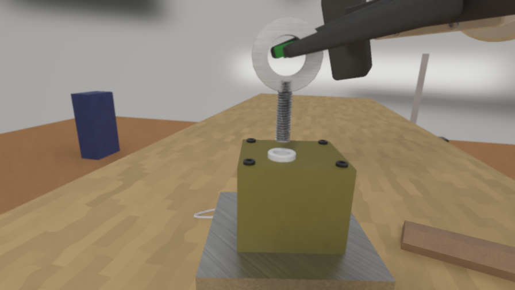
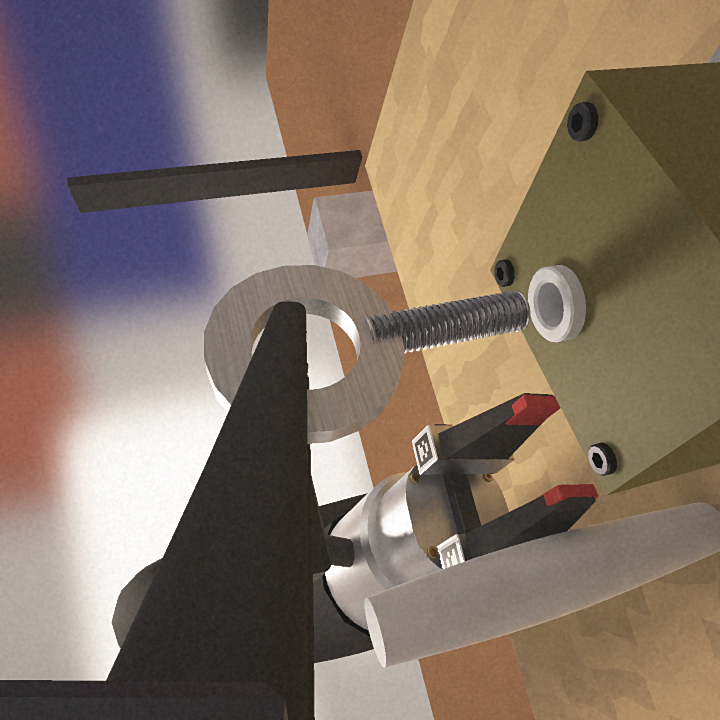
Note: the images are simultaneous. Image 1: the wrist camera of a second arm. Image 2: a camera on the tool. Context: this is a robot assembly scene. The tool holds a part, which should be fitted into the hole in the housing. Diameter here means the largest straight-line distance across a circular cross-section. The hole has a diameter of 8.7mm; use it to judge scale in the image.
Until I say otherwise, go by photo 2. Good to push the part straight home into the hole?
Yes. It's lined up and straight, so guide it straight in.
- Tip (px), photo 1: (282, 140)
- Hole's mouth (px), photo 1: (281, 151)
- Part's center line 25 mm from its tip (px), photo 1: (285, 91)
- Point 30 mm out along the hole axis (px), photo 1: (284, 94)
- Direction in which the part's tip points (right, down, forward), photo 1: [-0.02, 0.96, 0.28]
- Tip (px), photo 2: (519, 310)
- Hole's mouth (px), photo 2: (548, 305)
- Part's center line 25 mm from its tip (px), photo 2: (396, 332)
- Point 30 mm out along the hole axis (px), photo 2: (402, 331)
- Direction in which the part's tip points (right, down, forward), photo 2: [0.95, -0.18, 0.25]
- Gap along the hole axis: 6.2 mm
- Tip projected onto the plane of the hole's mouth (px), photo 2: (548, 305)
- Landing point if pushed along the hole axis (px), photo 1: (281, 151)
